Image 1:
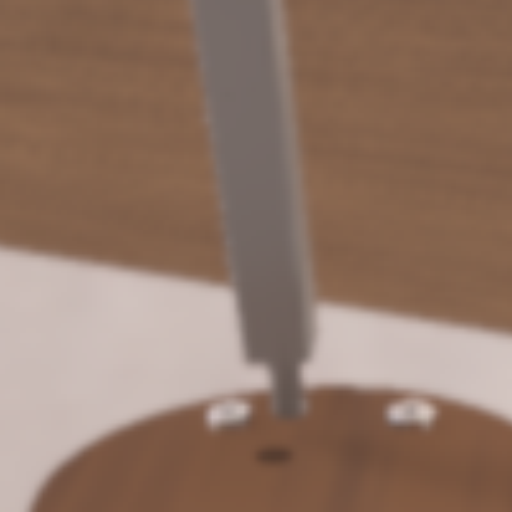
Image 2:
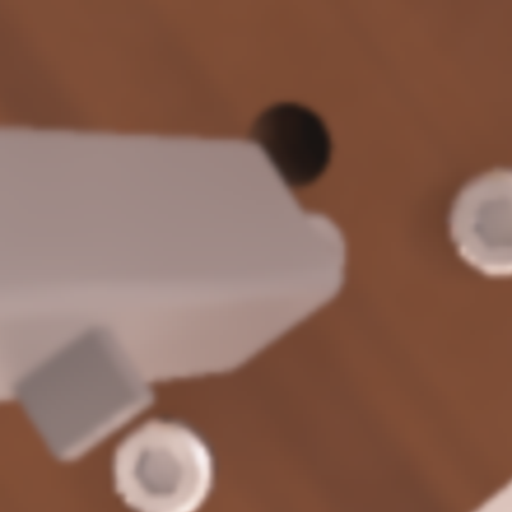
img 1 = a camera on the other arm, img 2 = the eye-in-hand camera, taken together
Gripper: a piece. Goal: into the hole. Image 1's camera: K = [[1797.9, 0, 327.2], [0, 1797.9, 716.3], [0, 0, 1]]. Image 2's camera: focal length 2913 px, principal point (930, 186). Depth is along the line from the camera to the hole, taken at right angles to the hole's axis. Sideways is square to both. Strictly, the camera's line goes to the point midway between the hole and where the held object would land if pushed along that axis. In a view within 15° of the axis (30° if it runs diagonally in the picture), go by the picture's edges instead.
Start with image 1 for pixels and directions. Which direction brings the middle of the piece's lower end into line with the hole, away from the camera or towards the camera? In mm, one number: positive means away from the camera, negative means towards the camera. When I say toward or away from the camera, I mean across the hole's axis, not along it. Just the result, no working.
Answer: -4.4
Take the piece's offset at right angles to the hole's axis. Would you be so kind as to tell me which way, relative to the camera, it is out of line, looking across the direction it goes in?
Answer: Away from the camera
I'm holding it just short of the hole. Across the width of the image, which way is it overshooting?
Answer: To the right.
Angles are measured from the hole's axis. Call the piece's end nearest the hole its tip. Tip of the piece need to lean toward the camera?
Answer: Yes
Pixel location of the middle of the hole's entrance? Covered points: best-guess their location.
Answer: (273, 455)
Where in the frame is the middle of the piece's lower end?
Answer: (289, 411)
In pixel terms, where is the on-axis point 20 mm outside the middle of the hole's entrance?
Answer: (258, 277)
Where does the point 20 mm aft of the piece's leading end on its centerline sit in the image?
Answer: (268, 243)
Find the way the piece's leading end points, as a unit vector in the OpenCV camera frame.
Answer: [0.10, 0.75, 0.66]
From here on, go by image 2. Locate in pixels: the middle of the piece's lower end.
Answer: (307, 253)
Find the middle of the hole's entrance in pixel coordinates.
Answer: (289, 145)
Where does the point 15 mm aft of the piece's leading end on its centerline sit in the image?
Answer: (164, 258)
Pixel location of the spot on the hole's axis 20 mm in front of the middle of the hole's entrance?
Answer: (125, 198)
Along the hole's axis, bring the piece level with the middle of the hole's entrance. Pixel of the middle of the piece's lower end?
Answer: (328, 243)
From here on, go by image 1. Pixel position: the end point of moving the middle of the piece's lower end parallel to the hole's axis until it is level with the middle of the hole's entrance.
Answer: (292, 436)
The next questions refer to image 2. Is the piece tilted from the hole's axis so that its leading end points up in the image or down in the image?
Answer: down
